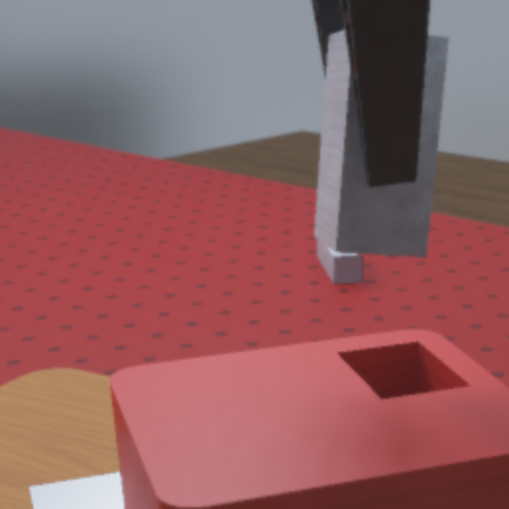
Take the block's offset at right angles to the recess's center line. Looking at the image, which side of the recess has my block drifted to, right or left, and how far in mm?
Left, 7 mm
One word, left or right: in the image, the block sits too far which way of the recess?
left
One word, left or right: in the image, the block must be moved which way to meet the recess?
right
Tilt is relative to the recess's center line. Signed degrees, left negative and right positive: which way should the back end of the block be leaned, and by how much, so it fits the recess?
-5°
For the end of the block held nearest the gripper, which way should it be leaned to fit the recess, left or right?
left
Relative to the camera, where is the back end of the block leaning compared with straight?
Away from the camera
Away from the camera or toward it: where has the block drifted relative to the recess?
Toward it
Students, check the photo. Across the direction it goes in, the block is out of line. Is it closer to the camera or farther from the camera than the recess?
Closer
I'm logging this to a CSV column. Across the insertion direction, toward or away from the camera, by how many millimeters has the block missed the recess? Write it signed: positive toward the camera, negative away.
7
